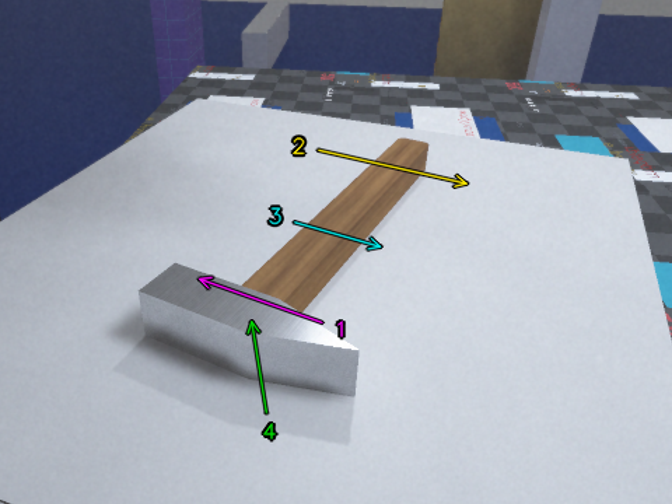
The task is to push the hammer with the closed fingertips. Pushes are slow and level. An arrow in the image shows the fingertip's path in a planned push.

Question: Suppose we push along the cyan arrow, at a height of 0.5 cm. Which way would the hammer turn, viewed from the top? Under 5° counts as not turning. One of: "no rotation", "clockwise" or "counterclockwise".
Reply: clockwise
